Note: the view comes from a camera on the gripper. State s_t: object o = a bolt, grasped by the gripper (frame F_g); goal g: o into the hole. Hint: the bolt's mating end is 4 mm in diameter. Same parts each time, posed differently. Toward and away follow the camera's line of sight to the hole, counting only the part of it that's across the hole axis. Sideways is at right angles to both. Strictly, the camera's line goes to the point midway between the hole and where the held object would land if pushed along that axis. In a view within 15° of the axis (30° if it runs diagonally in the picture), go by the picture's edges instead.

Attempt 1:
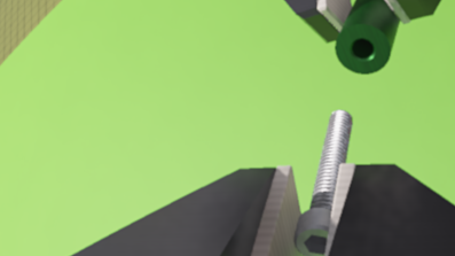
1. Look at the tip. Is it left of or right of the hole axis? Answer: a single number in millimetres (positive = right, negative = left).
0.6
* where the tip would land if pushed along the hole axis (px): x=363, y=58

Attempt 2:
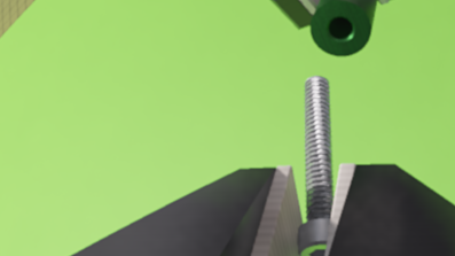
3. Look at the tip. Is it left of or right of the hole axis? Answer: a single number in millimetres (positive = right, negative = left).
-0.9
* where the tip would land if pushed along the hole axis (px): x=330, y=42

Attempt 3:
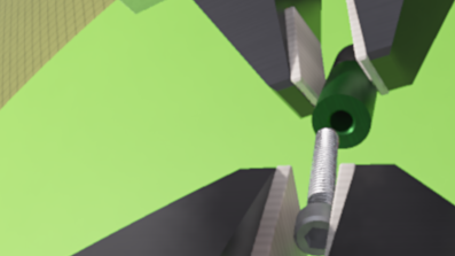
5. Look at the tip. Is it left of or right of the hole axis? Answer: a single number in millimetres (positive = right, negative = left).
-1.5
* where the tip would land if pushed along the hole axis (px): x=333, y=117

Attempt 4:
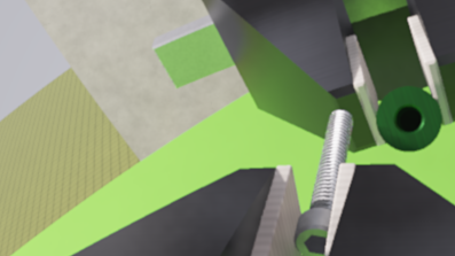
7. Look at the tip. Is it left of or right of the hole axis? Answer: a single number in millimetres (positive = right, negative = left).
-10.9
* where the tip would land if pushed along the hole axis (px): x=342, y=119

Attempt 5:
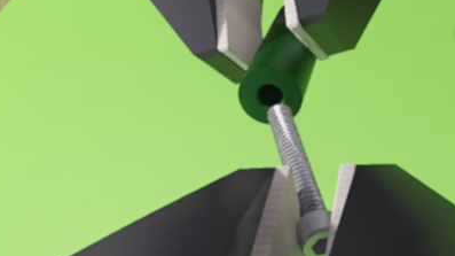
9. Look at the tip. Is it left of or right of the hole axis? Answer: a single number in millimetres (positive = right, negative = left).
2.4
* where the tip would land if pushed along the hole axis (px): x=282, y=105

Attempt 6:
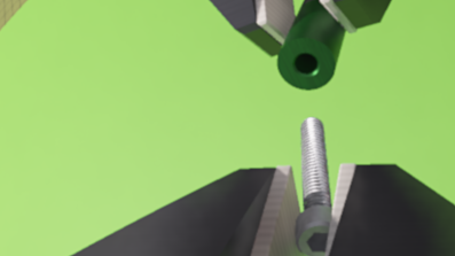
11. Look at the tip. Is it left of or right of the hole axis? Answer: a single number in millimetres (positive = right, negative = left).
4.3
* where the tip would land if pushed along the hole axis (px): x=324, y=82
